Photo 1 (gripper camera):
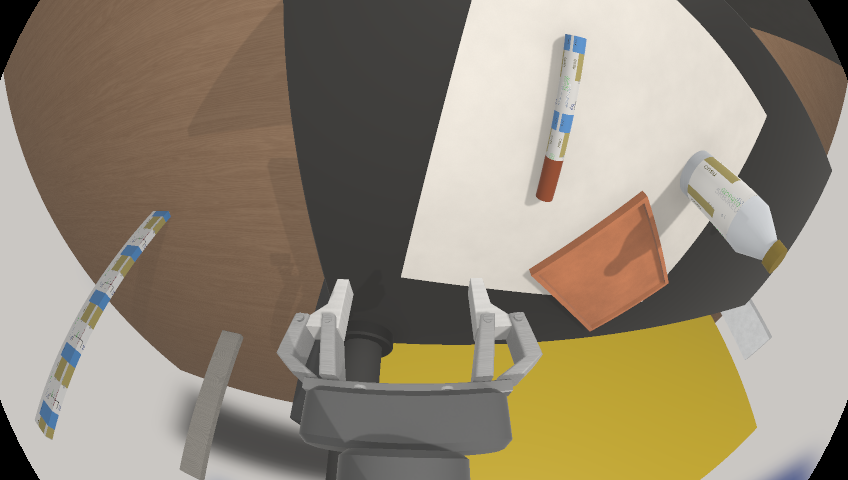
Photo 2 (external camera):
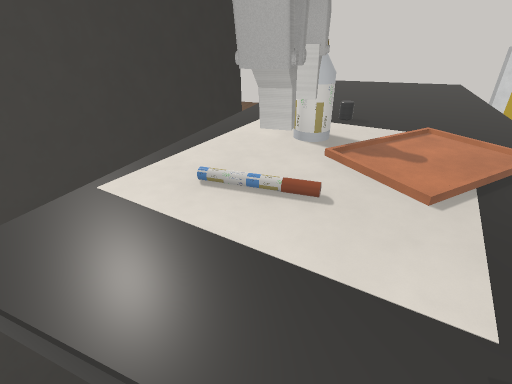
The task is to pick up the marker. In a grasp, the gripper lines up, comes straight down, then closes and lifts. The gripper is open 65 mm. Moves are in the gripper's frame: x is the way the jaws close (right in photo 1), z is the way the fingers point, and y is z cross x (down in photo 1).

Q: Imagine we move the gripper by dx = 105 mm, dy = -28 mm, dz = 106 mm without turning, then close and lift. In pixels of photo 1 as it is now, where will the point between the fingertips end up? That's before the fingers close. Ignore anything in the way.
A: [541, 157]

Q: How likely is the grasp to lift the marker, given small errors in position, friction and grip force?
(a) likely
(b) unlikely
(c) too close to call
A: a
